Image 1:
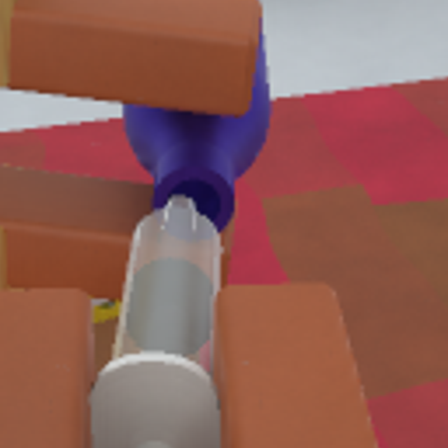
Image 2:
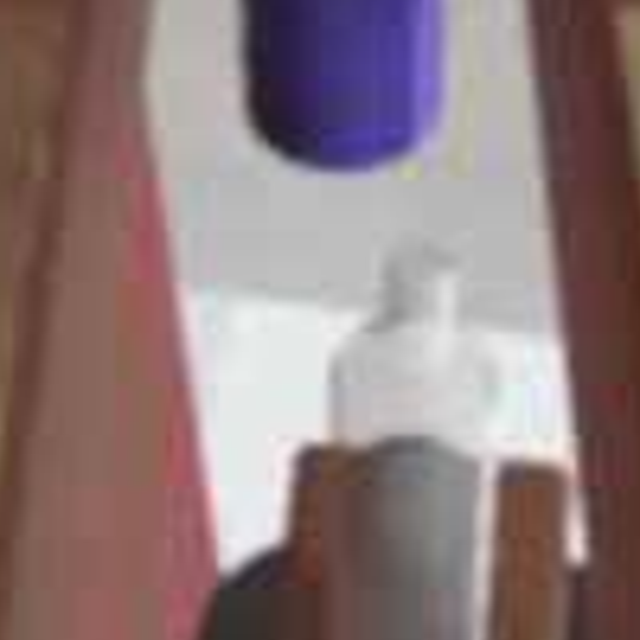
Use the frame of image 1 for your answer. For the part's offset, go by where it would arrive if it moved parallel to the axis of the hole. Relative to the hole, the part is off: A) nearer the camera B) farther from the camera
A
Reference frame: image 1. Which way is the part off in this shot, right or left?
It's off to the left.
